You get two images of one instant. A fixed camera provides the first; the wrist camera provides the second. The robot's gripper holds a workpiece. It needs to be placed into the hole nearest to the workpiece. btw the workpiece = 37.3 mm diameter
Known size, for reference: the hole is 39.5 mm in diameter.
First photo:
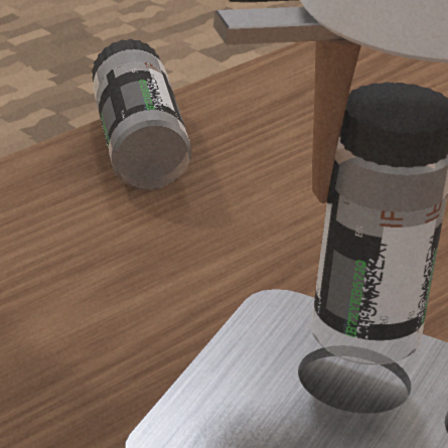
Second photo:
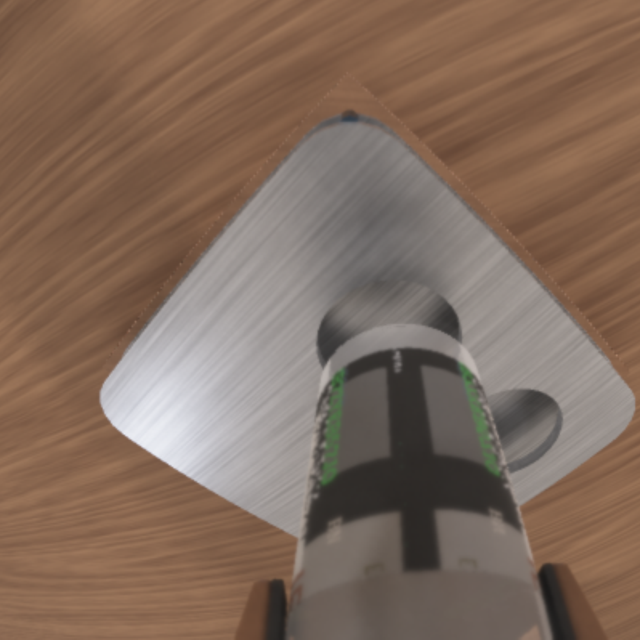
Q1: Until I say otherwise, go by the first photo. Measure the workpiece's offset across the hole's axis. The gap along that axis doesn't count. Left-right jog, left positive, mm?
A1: 0.7 mm
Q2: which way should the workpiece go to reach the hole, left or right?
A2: left
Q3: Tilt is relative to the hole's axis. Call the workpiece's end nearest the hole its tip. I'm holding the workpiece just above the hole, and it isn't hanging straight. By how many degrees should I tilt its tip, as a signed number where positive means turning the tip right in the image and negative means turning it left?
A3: -2°
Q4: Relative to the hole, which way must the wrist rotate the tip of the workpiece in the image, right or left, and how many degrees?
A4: Left, 2 degrees
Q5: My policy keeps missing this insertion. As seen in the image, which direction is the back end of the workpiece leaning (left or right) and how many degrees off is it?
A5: Left, 2 degrees
